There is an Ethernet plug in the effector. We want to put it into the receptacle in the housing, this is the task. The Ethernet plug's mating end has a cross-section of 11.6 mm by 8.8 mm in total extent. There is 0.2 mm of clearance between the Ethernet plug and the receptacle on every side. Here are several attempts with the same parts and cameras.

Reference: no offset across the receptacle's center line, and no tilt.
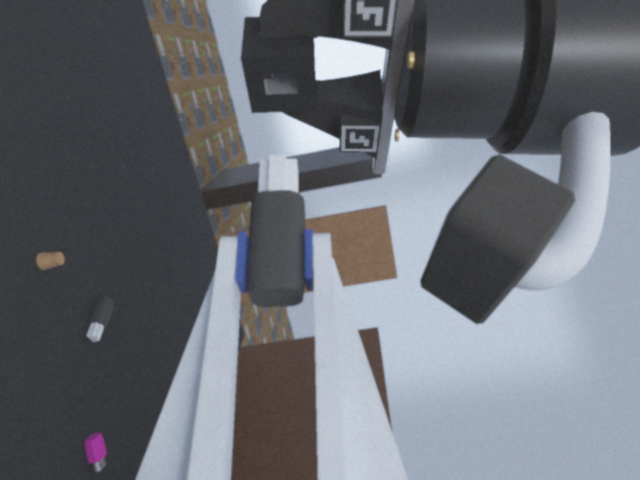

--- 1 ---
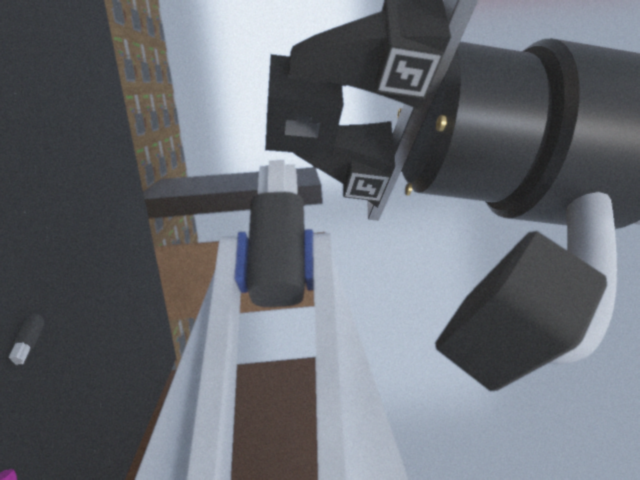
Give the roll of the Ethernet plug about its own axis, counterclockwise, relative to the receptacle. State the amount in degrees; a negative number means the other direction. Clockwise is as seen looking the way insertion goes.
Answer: 10
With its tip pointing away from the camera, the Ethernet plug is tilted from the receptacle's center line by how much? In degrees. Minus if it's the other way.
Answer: 3
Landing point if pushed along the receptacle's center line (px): [279, 127]

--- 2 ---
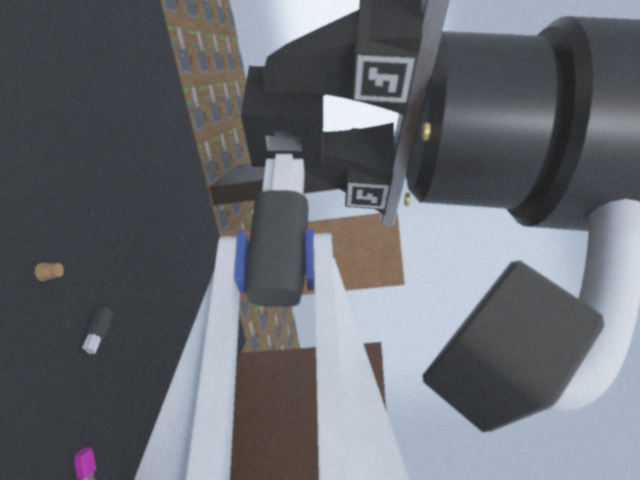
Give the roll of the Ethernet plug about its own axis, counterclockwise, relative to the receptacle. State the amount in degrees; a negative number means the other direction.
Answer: 1
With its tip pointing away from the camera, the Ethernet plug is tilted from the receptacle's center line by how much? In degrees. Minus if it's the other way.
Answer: 0
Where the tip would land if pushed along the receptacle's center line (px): [287, 141]

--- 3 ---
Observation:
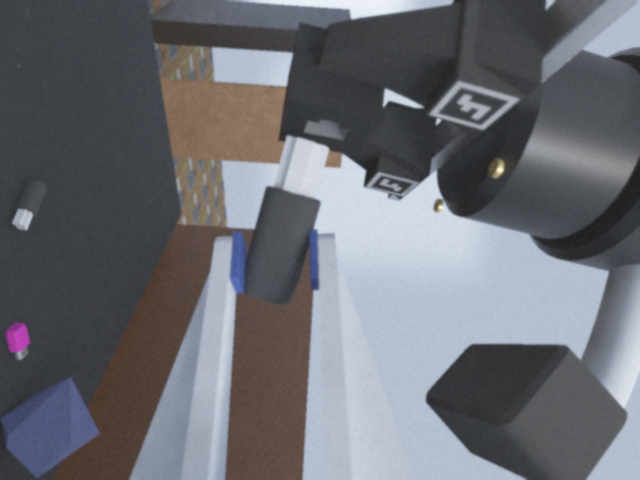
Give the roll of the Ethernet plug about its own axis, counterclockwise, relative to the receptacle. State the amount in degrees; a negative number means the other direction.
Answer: 13
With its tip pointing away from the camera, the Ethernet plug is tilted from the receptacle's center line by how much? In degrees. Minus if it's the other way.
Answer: -21
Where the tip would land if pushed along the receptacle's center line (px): [310, 127]

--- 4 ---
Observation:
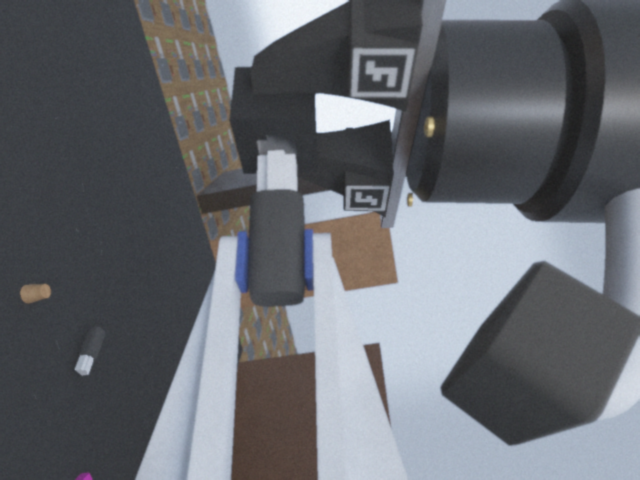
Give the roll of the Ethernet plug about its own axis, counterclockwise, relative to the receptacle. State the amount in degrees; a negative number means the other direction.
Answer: 0
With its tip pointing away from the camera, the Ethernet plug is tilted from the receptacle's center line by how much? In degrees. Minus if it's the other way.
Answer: -5
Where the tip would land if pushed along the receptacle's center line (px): [277, 153]

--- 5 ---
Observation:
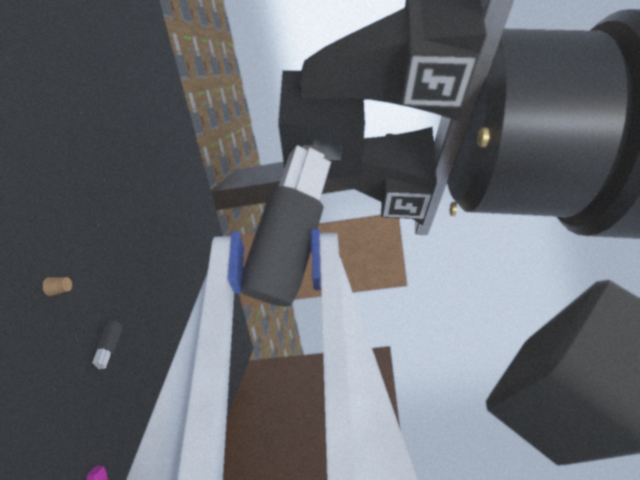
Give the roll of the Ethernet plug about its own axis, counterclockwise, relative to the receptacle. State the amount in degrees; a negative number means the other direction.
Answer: -28
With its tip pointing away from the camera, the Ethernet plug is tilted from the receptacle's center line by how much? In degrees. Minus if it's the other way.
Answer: -11
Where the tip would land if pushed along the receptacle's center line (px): [310, 153]

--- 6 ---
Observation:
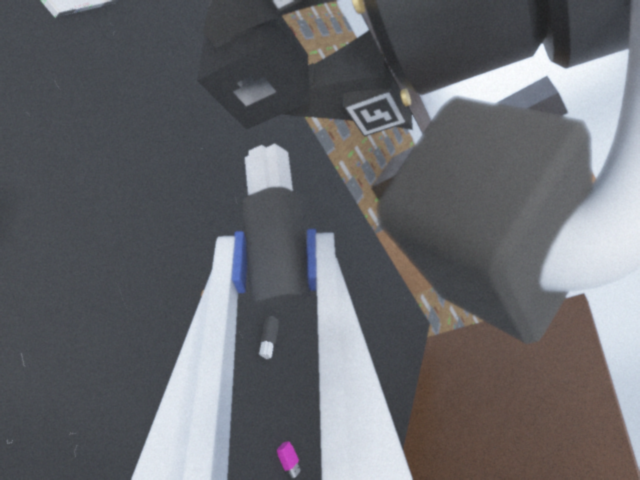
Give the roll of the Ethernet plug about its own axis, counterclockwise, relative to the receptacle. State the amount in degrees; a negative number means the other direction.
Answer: 3
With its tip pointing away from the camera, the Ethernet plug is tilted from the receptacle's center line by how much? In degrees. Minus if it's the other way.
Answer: -10
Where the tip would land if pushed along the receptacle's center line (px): [268, 107]

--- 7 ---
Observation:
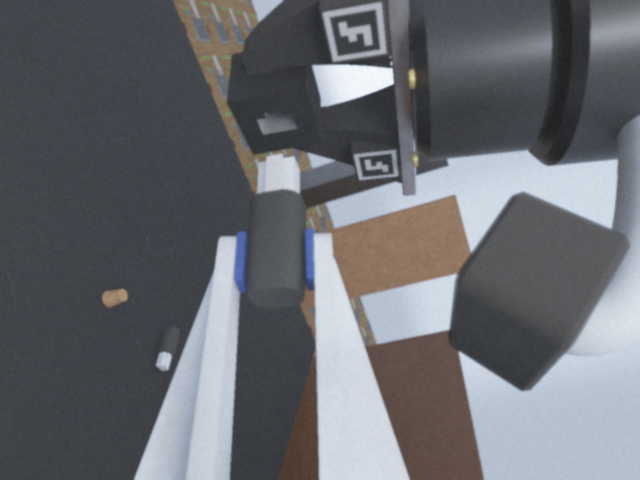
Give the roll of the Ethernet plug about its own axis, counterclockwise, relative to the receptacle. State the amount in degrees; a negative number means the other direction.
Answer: 1
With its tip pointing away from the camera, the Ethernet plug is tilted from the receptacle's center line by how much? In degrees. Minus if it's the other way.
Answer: 0
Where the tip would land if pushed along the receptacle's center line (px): [280, 133]
